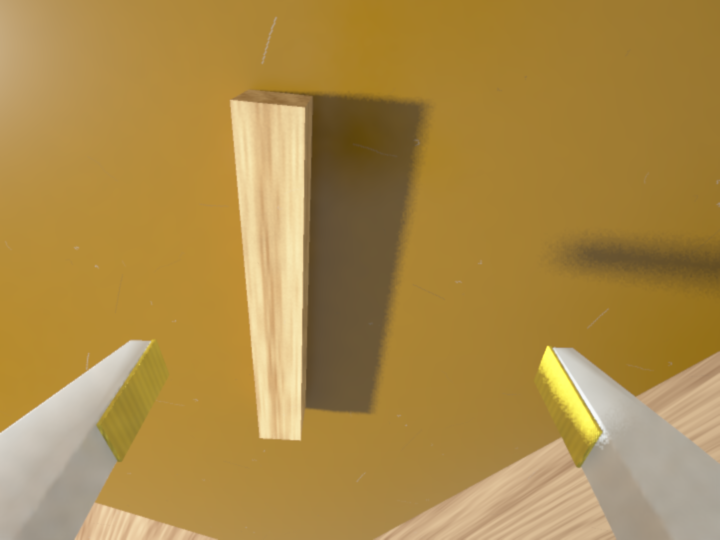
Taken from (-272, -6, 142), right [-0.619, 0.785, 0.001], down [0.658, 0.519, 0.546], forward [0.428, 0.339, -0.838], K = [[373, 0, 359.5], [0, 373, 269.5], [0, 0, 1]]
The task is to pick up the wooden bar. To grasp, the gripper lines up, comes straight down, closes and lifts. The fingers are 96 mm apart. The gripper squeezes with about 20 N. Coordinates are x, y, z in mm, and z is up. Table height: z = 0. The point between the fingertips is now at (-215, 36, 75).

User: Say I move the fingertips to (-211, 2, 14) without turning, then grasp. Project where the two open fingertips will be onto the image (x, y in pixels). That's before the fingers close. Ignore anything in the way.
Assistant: (141, 197) and (406, 202)

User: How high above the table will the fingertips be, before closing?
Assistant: 14 mm

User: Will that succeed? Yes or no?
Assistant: Yes

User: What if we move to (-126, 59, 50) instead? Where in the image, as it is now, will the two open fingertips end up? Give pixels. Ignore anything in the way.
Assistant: (159, 452) and (380, 454)

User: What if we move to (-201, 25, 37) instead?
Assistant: (165, 281) and (443, 287)
